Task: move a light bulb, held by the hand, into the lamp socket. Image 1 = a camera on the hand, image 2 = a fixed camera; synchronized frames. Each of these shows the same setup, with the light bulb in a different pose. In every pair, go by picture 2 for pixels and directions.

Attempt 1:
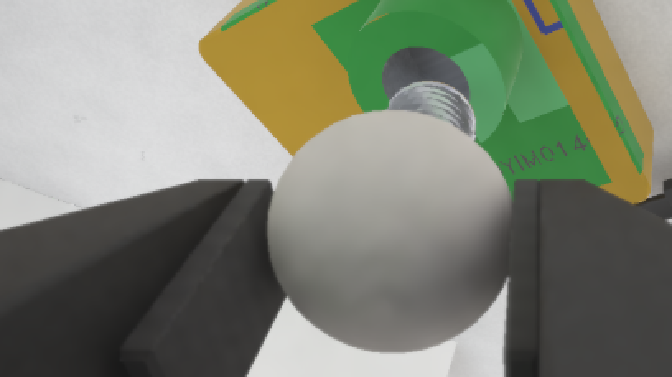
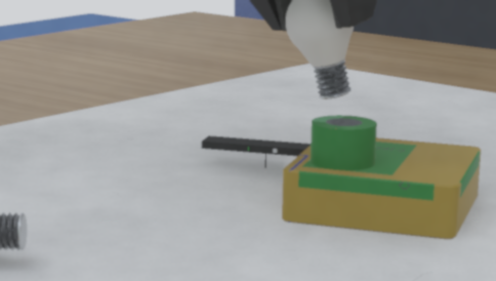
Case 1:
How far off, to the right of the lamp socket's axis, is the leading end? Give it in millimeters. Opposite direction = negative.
-3.5

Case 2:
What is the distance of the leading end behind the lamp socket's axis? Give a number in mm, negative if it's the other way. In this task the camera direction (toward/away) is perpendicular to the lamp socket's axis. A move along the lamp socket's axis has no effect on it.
1.6

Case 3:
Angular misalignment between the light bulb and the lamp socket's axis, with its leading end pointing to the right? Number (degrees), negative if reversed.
14
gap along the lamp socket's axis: 9.5 mm

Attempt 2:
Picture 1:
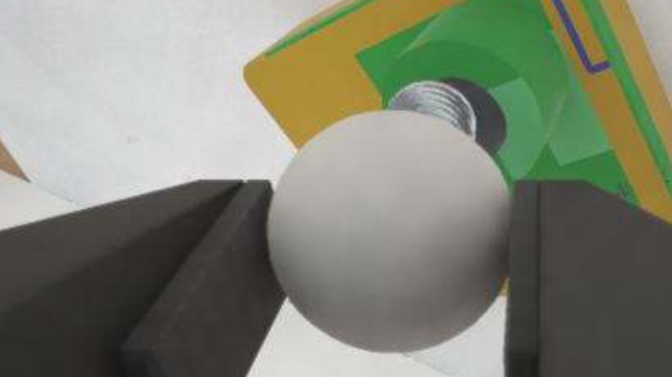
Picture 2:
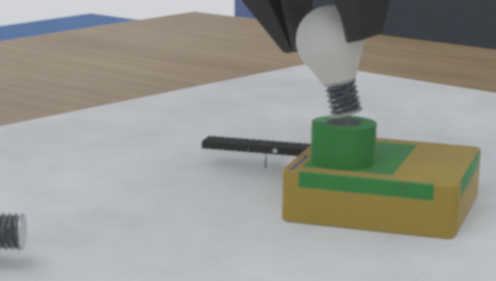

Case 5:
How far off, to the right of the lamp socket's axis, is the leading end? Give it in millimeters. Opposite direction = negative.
0.9

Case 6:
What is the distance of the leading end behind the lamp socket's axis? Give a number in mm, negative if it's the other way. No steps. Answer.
-2.9

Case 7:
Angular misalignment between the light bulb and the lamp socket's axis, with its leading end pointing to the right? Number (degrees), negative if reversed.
15
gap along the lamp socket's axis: 3.6 mm

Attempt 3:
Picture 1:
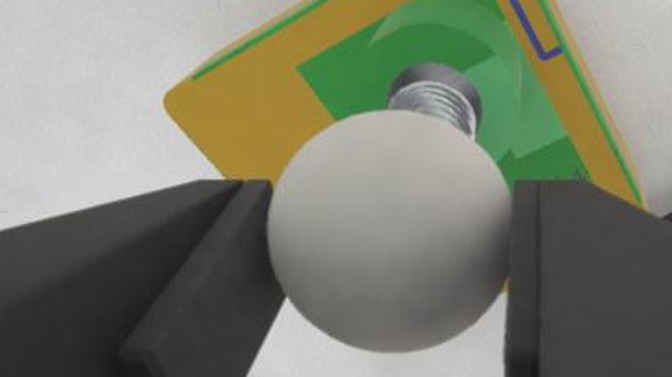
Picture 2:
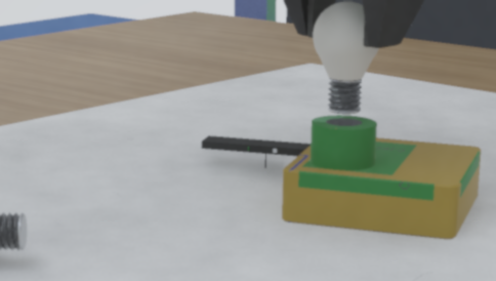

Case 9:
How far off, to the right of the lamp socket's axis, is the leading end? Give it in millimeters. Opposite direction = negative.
-0.2

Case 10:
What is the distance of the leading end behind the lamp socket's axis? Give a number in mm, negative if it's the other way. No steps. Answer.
0.2

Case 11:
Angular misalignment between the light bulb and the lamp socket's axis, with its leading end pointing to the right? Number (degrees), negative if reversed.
0
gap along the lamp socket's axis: 4.0 mm

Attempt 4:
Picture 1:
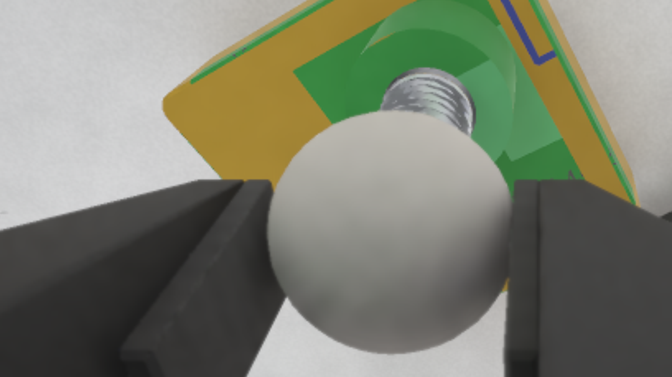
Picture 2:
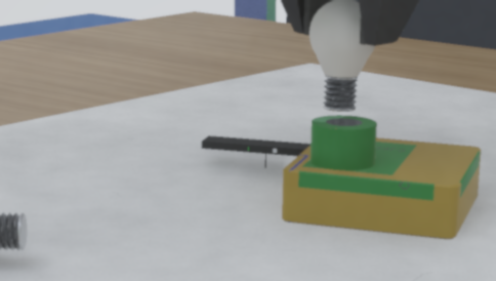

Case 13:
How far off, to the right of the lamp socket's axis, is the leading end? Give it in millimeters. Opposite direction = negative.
-1.9

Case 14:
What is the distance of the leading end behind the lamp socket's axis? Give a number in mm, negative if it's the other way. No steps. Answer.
-1.0

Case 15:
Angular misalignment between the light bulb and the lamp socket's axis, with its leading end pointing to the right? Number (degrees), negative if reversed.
-1
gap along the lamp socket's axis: 4.8 mm

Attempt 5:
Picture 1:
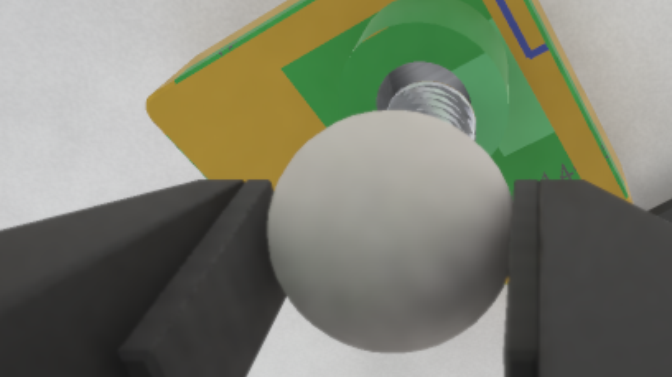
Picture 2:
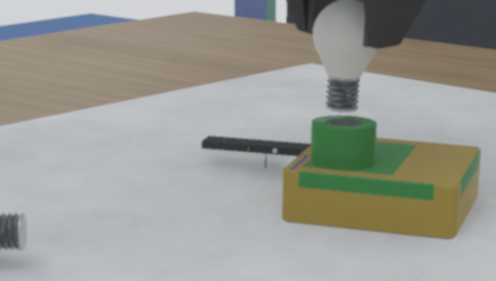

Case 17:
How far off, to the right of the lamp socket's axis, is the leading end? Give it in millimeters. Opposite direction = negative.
-1.2

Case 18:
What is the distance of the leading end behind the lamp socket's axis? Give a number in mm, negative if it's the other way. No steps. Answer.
1.0

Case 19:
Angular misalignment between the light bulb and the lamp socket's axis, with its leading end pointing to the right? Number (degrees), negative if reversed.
-2
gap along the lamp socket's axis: 4.6 mm
